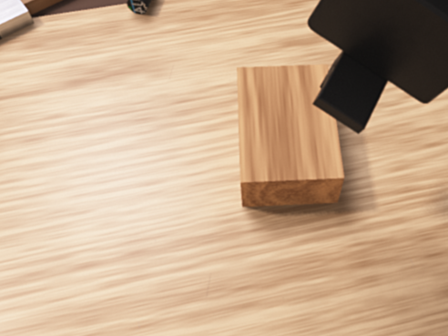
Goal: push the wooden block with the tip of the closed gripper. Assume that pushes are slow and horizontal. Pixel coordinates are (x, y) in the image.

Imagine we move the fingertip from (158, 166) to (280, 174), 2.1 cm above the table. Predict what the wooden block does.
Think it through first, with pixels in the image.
In the image, it goes mostly right.
The center of mass is at (286, 133).
The push's line passes below the center of mass.
Pushing right, below the center of mass, turns it counterclockwise.
Answer: It slides, and turns counterclockwise by about 35° (seen from above).
